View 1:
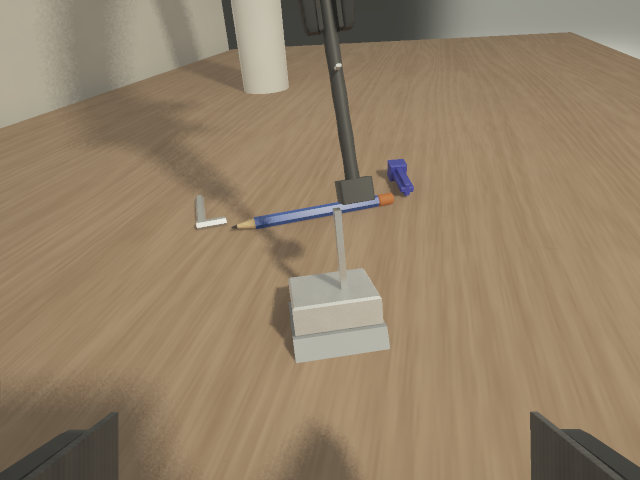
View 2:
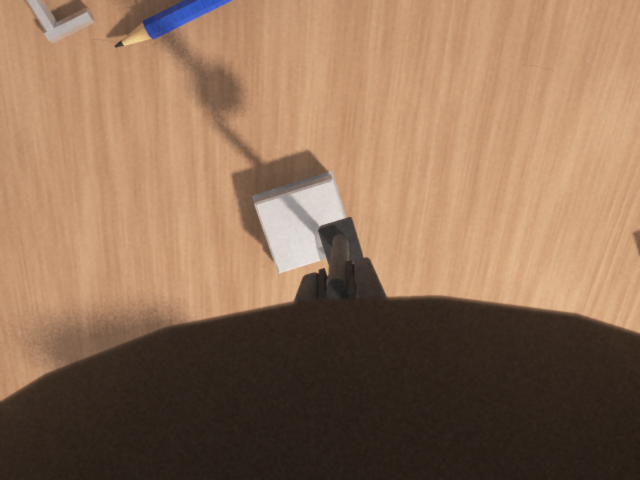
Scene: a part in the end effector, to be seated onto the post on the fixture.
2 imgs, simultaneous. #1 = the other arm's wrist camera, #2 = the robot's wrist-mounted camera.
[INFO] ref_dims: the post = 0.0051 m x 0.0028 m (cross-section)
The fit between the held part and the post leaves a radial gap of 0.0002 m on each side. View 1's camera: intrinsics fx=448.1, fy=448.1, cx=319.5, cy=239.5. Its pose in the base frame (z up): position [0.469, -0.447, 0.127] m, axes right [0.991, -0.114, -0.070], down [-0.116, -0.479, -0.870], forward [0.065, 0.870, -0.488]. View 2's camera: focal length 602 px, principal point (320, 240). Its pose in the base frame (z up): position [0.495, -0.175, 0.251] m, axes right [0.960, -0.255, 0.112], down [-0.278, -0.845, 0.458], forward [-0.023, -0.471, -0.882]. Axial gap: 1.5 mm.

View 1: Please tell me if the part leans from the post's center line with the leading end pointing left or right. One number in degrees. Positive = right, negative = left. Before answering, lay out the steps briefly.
Leading end at (356, 201)
50 mm back along its center line: (336, 73)
If it were straight, that would be at (346, 69)
The difference has a component of 9.9 px left
At about 2.65 px/mm, that's 9.9 / 2.65 = 3.7 mm
Its back end leans asin(3.7 / 50) = 4° that way, so its leading end points right
Answer: +4
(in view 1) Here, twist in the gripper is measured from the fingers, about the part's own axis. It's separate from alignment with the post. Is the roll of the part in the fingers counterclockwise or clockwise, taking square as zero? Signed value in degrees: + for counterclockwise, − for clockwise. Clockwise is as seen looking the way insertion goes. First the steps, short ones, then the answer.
Across its leading end, its midline runs from (340, 204) to (371, 198)
Square in the fingers, that would run from (340, 204) to (371, 198)
So it's rolled about 0°
Answer: 0
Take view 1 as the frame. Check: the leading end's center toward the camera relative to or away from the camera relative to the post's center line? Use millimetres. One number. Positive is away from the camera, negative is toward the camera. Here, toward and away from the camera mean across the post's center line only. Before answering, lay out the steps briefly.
View 1: leading end at (356, 201), post at (336, 209)
View 2: leading end at (340, 240), post at (321, 253)
Let g be the gap along the axis, d the offset away from view 1's camera, and s the offset to the right in view 1
s ≈ 7.9 mm
In view 1 it looks 2.5 mm out along the axis: 0.97 g + 0.23 d - 0.01 s = 2.5
In view 2 it looks -3.5 mm out along the axis: 0.3 g - 0.95 d + 0.03 s = -3.5
Solving: g = 1.6 mm, d = 4.4 mm
Answer: +4.4
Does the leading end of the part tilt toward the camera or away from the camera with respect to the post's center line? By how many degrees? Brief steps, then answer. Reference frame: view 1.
If it were straight, the part would be seen about 77° from end-on
It's seen about 85° from end-on
Its back end leans 85 - 77 = 8° away from the camera, so its leading end points toward the camera
Answer: 8° toward
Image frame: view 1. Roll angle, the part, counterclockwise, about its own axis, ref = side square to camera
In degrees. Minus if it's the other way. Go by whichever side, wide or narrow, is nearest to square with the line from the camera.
+10
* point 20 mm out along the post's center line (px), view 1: (332, 158)
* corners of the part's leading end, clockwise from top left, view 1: (337, 203), (367, 197), (375, 199), (343, 205)
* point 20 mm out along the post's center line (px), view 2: (324, 270)
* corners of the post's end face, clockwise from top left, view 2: (316, 248), (323, 246), (327, 258), (320, 260)
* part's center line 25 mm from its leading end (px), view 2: (340, 251)
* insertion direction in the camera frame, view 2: [-0.05, -0.27, 0.96]
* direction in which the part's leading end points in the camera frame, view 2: [0.04, -0.15, 0.99]
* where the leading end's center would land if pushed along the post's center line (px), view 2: (340, 239)
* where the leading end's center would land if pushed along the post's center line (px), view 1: (356, 205)
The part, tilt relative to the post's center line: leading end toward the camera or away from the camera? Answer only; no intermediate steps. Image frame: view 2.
away
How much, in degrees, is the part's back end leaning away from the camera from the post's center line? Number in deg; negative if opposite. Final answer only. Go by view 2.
-8
